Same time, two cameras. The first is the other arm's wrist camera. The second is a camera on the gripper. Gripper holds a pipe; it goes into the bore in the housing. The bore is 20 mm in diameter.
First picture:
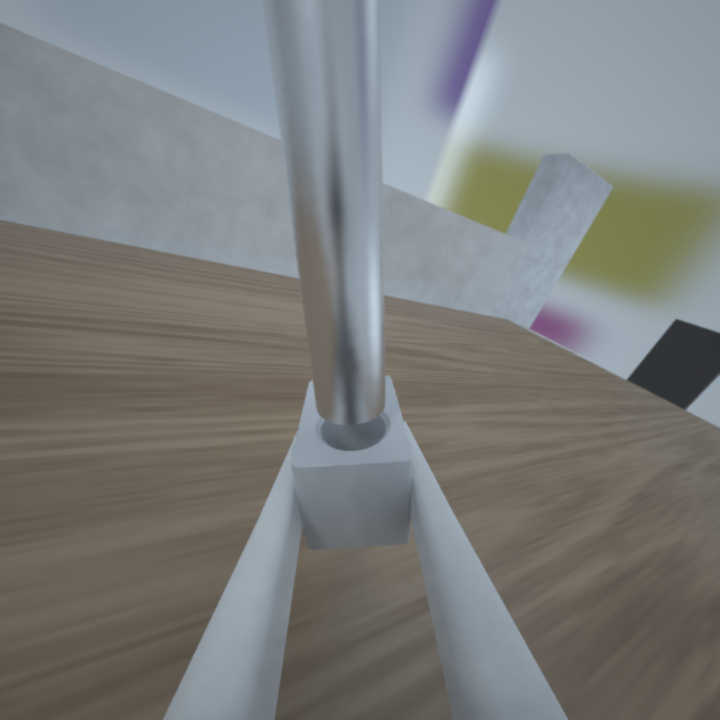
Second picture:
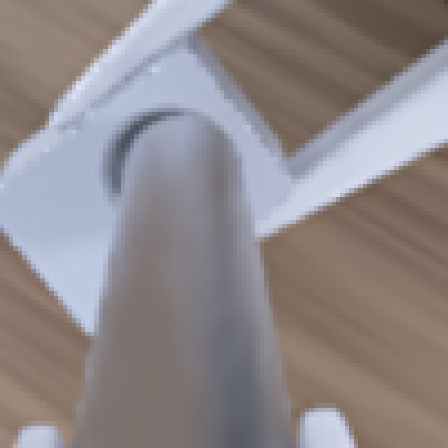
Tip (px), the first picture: (350, 402)
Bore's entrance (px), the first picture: (352, 423)
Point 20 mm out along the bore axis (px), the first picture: (348, 365)
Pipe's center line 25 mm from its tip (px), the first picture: (344, 317)
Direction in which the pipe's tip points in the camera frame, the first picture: [0.05, 0.91, 0.41]
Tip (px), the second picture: (183, 173)
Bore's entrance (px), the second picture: (168, 170)
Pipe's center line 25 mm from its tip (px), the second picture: (183, 214)
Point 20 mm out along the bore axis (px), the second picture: (166, 201)
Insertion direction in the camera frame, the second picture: [-0.01, -0.17, 0.98]
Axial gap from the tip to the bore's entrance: 10.0 mm
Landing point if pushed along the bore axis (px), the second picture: (183, 159)
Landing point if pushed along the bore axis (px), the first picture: (352, 431)
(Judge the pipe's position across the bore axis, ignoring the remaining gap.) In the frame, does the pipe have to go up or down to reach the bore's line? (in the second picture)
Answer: It has to go down in the frame.
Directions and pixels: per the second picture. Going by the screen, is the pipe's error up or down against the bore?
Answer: The error is up on the screen.
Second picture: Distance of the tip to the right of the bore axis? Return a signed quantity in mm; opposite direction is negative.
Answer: 2.7
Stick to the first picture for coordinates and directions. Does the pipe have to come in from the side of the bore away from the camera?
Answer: No
